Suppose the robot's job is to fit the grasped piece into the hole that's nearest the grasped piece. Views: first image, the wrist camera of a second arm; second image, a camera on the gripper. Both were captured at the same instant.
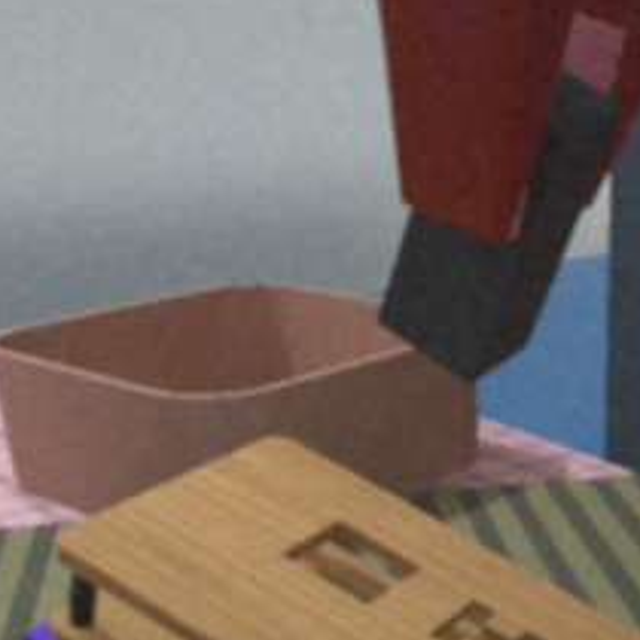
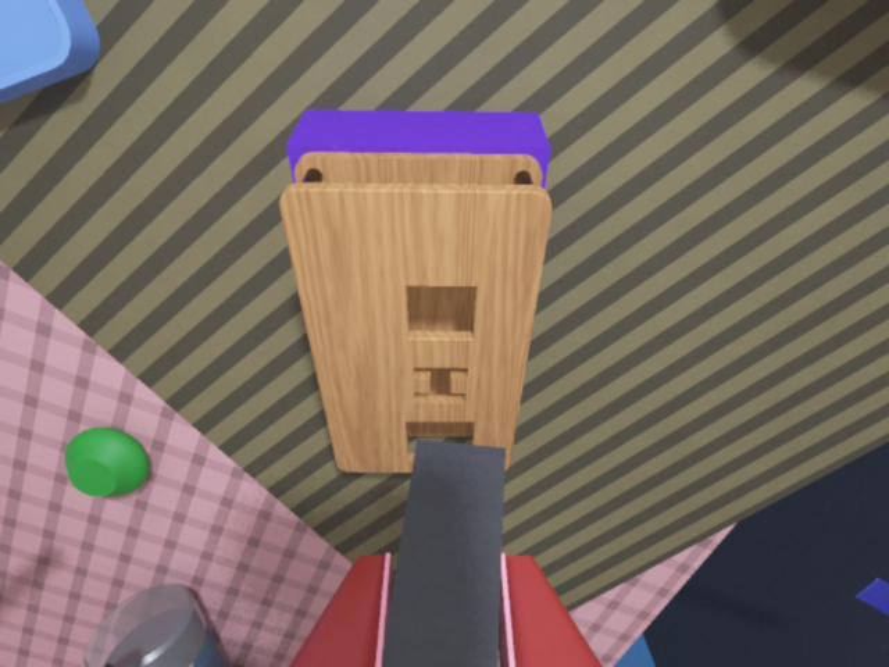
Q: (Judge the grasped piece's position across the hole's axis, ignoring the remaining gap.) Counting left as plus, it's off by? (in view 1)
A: -7.3 mm
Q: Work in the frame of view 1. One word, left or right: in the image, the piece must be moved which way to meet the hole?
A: left
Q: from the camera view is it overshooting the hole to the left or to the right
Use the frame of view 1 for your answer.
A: to the right
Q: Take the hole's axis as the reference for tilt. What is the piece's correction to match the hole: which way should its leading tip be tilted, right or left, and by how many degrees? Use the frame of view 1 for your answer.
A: Right, 4 degrees
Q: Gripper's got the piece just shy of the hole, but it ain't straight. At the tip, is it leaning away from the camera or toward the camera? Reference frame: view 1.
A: Away
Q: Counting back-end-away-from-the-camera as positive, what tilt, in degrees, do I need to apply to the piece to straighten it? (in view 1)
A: 9 degrees
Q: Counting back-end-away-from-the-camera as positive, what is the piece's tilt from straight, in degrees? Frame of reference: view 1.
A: -9 degrees
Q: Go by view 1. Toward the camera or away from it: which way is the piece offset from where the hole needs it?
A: Away
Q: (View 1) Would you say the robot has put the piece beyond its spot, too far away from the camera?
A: Yes
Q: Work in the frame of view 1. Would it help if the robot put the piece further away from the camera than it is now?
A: No
